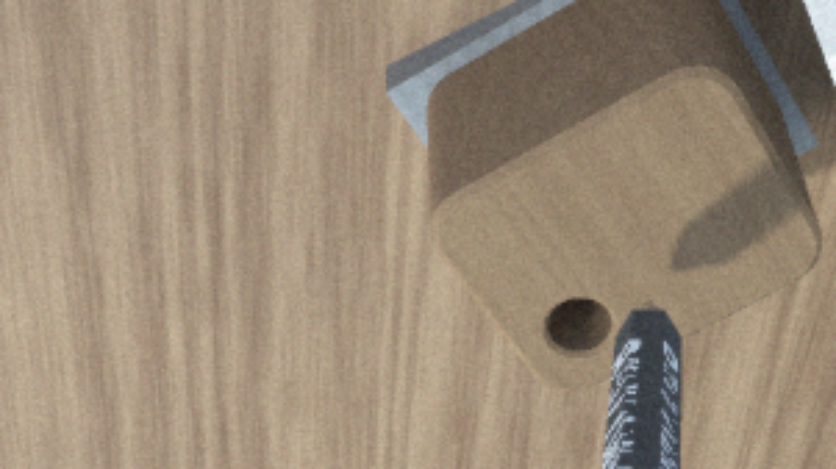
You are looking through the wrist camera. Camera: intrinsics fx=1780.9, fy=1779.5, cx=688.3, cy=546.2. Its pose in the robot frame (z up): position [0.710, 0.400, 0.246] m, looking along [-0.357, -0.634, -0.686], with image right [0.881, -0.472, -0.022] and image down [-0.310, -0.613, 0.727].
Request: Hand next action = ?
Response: Swing the grasped pencil's tail end 5 degrees right and 15 degrees away from the camera, pivoting on its leading end. Shift the grasped pencil 11 mm left and 8 mm away from the camera. Then push it straight in.
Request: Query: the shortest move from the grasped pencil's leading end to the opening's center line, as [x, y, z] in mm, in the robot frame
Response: [-12.5, -2.9, 2.1]
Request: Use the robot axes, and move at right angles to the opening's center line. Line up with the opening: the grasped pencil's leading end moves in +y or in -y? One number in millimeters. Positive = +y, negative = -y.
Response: -3
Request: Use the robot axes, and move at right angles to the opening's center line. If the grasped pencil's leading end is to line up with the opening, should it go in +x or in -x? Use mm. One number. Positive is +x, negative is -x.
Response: -13
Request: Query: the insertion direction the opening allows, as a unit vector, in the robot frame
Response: [-0.16, 0.00, -0.99]
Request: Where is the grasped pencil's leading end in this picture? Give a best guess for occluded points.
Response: (650, 304)
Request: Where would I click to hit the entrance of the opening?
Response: (580, 327)
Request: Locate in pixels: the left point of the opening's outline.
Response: (548, 332)
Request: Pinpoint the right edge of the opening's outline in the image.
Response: (612, 322)
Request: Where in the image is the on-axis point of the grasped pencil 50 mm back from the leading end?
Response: (642, 451)
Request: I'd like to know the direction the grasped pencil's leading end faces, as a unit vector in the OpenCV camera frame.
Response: [0.00, -0.47, 0.88]
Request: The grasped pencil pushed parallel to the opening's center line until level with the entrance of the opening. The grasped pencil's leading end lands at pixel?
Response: (645, 274)
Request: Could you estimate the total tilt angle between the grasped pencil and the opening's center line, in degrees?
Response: 16 degrees
